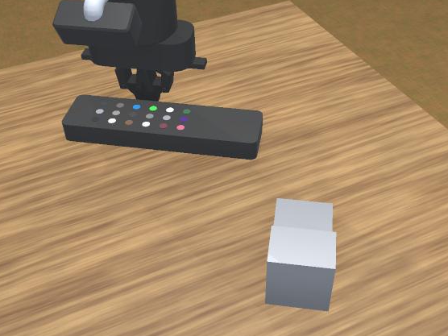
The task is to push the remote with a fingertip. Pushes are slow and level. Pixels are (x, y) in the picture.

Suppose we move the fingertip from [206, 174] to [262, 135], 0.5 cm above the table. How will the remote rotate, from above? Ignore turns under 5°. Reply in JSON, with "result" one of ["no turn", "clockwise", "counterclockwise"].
{"result": "counterclockwise"}
